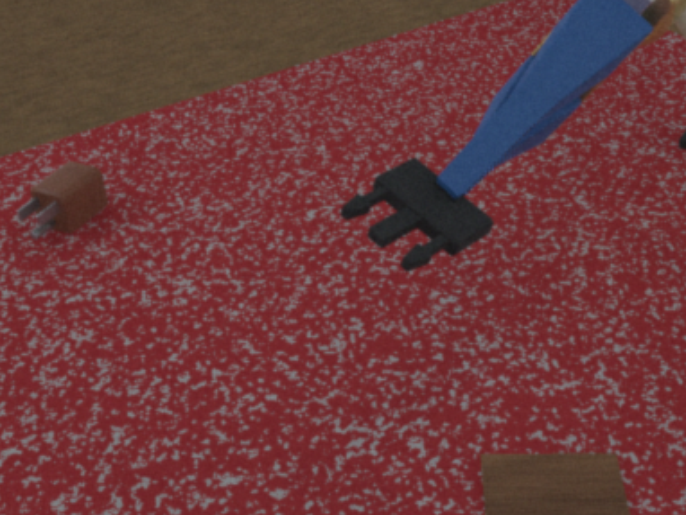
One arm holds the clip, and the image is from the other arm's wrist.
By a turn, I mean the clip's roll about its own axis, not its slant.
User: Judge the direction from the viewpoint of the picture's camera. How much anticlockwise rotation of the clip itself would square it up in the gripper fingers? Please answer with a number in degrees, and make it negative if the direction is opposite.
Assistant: -17

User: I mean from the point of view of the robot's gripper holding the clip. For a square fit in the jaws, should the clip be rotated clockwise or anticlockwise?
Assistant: Anticlockwise

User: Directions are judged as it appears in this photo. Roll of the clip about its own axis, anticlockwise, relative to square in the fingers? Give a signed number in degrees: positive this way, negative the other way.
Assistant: 17

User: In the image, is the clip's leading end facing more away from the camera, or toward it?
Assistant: Toward
